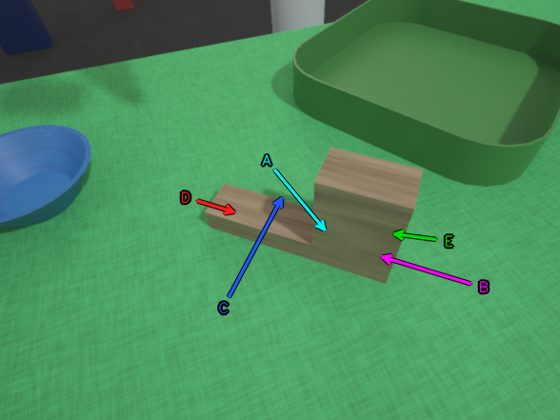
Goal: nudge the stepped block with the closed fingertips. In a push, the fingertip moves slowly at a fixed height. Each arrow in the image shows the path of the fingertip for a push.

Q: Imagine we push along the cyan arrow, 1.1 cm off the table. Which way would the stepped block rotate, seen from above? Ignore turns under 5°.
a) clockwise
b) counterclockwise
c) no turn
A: b
